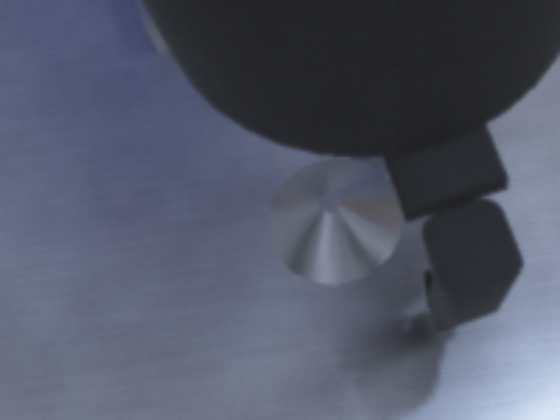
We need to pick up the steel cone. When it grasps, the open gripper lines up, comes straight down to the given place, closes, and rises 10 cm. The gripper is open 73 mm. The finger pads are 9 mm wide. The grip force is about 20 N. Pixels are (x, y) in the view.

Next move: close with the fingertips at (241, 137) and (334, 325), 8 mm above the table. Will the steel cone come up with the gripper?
No.
